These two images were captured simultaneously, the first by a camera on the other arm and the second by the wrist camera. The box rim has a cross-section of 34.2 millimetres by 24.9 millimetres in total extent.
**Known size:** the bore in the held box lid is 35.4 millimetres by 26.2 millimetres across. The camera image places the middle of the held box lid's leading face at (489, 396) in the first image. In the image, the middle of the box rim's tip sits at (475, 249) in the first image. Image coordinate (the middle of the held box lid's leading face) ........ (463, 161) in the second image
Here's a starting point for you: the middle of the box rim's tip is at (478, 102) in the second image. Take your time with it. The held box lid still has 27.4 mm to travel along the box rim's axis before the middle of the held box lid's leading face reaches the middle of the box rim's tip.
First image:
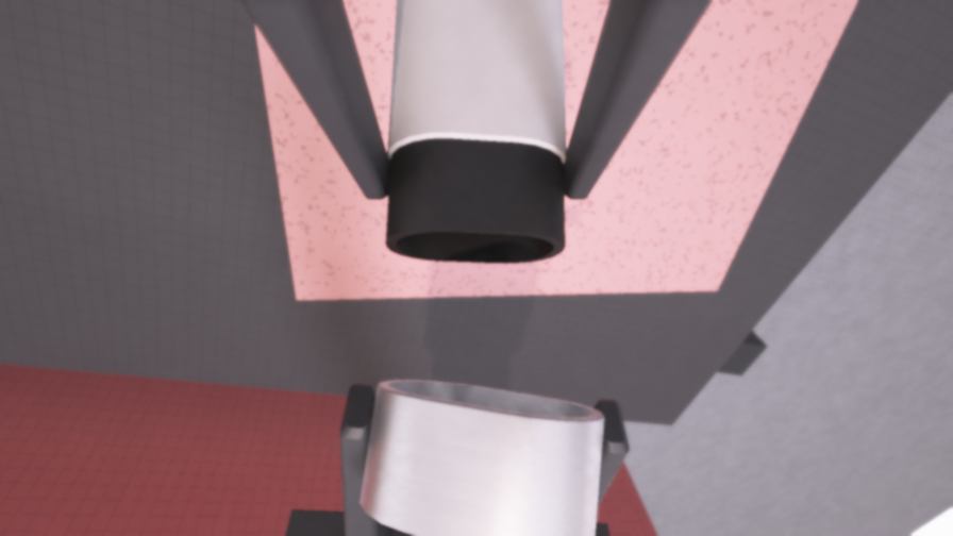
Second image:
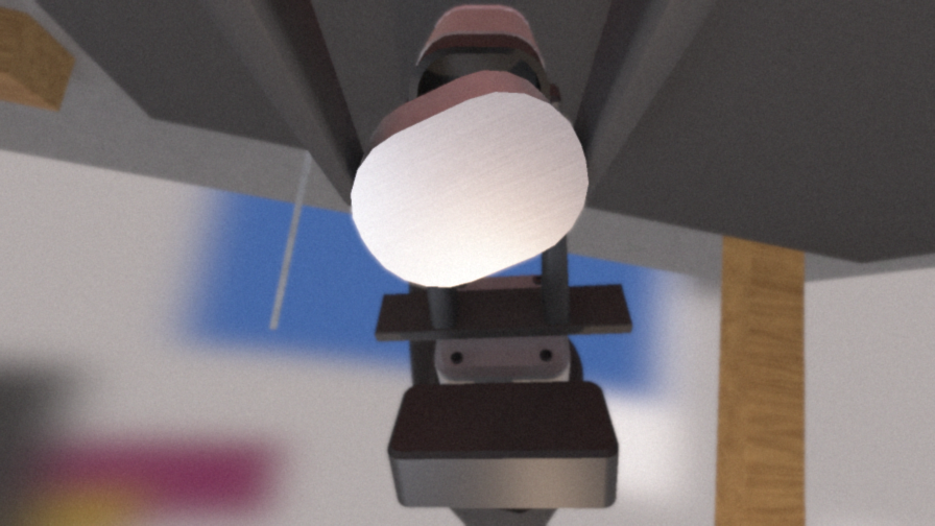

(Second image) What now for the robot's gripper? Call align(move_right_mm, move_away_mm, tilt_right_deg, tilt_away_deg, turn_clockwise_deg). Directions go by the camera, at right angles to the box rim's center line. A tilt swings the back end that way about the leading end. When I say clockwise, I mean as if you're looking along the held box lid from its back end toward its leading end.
align(2.2, -3.8, -6, 4, 23)
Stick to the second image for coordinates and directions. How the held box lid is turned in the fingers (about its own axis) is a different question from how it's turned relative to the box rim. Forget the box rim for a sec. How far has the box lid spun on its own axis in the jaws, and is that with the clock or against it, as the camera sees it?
23 degrees against the clock
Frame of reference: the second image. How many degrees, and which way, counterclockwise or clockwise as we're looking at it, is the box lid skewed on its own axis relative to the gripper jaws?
23 degrees counterclockwise
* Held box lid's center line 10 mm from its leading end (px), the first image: (482, 456)
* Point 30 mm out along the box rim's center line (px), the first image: (472, 410)
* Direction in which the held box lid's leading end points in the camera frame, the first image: [0.12, -0.98, 0.15]
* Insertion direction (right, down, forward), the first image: [0.02, -0.98, 0.21]
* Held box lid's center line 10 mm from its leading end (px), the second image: (466, 180)
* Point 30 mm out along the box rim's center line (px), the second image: (476, 149)
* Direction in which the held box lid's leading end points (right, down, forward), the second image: [-0.06, -0.53, 0.85]
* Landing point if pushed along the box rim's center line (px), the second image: (468, 117)
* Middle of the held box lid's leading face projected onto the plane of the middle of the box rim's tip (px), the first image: (490, 244)
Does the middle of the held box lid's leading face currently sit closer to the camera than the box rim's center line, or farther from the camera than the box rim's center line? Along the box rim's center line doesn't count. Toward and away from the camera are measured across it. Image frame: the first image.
Closer
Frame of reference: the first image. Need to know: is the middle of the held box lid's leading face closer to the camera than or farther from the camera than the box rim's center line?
Closer
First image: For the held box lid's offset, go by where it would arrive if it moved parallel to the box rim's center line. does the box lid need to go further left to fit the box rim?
yes
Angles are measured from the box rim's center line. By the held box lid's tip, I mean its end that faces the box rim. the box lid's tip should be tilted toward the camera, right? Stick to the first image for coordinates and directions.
no
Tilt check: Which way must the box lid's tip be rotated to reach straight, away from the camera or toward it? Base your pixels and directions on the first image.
The tip must be rotated 3° away from the camera.
